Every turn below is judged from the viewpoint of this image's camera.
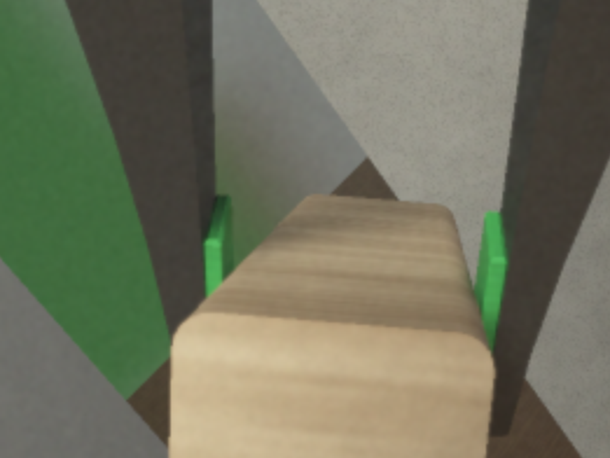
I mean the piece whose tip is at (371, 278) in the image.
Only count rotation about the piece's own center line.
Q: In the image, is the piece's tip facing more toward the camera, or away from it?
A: away
